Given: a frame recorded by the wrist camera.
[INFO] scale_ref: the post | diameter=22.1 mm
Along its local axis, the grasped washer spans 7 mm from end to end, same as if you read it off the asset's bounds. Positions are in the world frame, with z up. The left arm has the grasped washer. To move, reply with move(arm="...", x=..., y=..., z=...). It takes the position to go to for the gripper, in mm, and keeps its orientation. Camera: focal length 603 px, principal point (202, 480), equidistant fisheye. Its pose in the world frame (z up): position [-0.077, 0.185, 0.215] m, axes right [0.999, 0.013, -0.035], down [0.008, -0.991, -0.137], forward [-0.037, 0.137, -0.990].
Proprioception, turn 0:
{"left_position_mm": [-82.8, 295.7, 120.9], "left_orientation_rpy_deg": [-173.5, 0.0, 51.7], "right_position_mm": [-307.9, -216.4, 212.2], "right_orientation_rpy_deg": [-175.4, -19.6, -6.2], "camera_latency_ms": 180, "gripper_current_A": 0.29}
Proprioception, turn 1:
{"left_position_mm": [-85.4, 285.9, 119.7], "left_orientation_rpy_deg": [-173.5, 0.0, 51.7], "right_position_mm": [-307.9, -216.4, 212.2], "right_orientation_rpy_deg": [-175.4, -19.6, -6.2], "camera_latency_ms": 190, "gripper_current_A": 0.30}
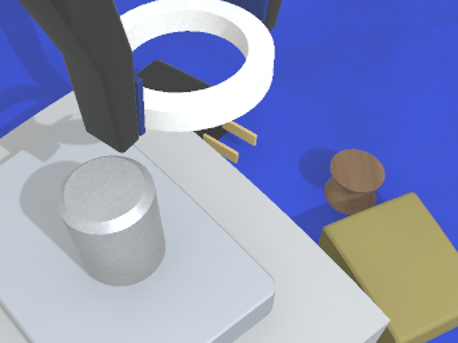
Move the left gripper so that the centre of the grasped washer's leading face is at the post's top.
move(arm="left", x=-103.2, y=263.2, z=105.7)
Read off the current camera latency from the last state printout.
190 ms
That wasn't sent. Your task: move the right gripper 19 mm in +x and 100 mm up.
move(arm="right", x=-288.9, y=-216.4, z=312.2)
